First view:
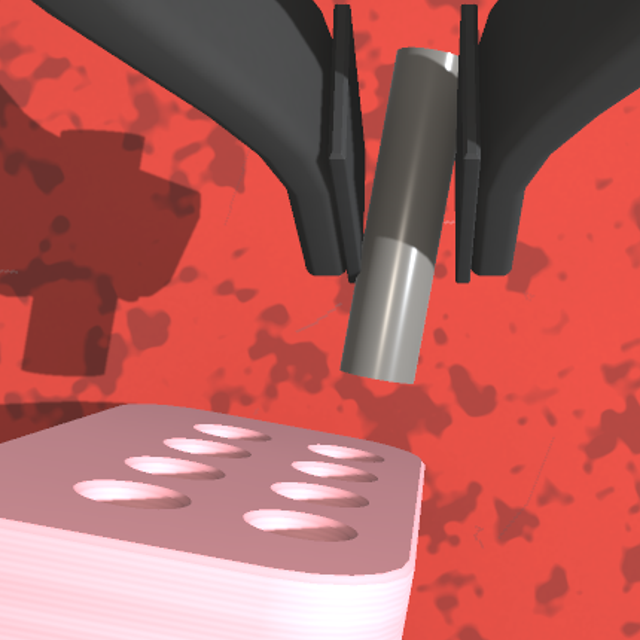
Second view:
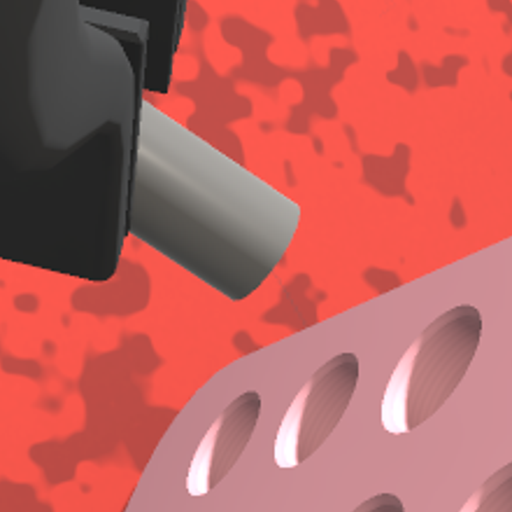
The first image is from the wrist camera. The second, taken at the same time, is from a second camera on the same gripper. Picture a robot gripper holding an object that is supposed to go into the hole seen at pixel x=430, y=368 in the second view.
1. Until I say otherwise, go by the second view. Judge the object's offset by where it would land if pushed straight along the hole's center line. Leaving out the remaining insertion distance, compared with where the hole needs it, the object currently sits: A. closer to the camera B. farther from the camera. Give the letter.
B

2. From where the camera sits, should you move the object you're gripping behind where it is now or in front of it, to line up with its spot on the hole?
In front
